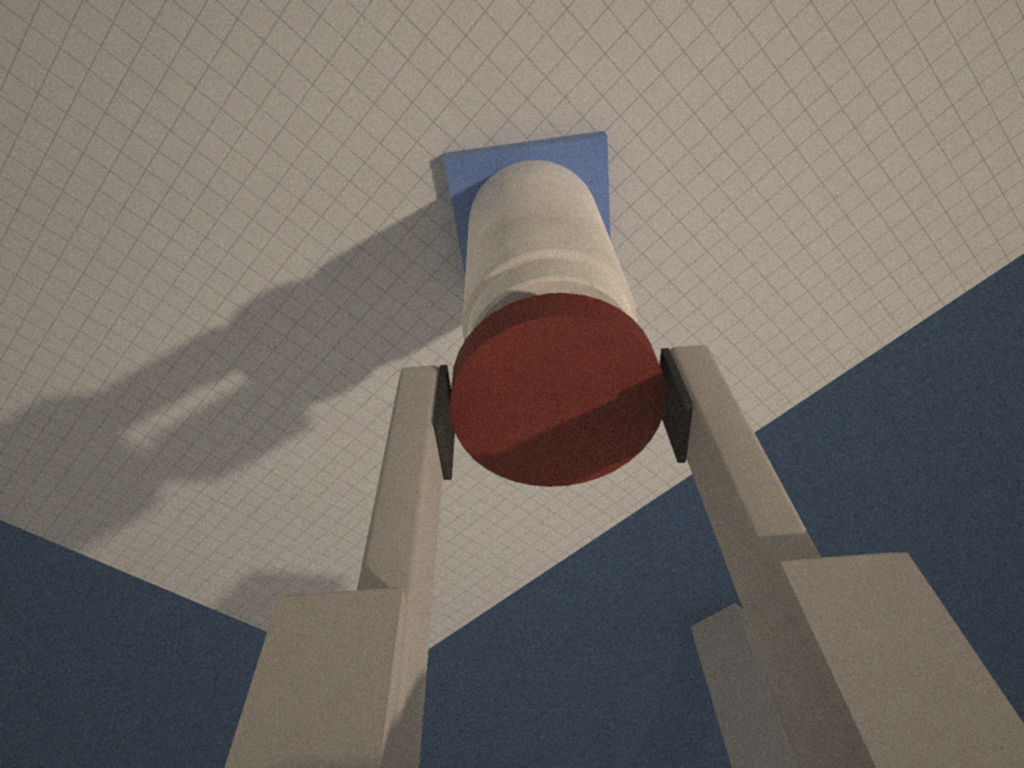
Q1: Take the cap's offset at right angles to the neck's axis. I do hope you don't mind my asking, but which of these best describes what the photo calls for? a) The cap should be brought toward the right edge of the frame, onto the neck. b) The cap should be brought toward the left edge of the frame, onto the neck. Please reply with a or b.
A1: a
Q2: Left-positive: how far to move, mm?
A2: -1 mm
